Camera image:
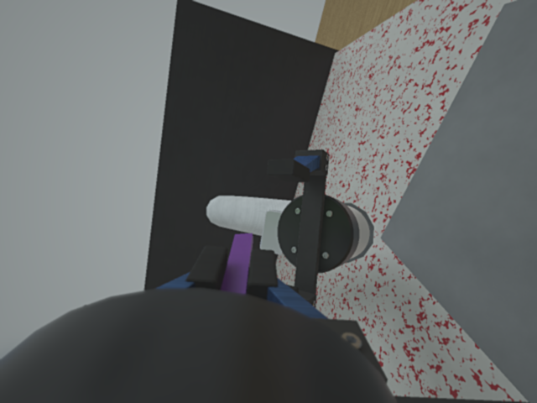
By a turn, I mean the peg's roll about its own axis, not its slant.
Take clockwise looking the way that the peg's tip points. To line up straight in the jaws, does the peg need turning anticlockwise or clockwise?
clockwise

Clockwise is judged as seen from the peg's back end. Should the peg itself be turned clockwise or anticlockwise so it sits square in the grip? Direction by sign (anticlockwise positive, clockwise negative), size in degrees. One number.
-9.7

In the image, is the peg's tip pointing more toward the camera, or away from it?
away

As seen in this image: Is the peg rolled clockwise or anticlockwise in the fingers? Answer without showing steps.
anticlockwise
